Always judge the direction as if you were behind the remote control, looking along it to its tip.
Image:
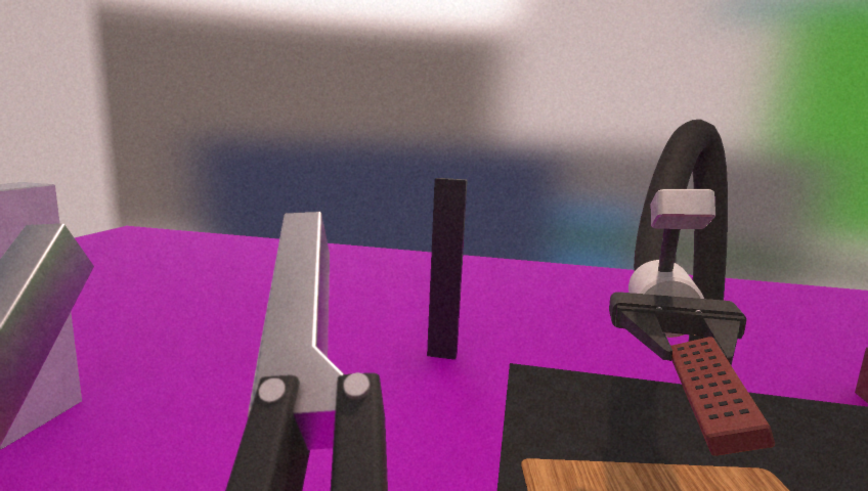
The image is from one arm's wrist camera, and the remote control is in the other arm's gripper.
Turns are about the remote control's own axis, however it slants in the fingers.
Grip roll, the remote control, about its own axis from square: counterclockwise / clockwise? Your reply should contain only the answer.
Clockwise
